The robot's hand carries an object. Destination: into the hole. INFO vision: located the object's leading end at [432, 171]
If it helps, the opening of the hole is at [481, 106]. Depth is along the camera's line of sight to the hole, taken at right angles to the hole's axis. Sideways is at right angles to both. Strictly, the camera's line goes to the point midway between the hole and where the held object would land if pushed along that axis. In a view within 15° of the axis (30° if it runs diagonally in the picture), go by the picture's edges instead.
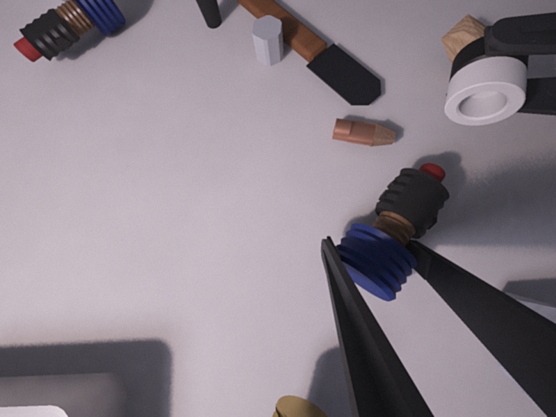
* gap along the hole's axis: 2.5 mm
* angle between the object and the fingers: 66°
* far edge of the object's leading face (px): [431, 178]
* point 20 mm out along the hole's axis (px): [475, 153]
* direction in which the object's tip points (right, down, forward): [0.62, -0.76, 0.20]
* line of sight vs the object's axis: 54°
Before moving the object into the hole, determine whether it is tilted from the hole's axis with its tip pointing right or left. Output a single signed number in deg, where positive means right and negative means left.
+18
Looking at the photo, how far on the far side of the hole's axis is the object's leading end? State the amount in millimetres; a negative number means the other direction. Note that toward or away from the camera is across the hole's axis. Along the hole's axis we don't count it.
+48.2
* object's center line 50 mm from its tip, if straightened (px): [418, 257]
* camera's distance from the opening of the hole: 12.8 cm
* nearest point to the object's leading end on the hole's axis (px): [480, 112]
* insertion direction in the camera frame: [0.30, -0.93, 0.23]
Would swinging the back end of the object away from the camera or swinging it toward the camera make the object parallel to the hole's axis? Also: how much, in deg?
away, 11°
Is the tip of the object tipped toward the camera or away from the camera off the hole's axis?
away
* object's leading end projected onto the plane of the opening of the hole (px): [433, 167]
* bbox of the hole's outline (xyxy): [458, 92, 506, 118]
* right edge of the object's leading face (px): [445, 174]
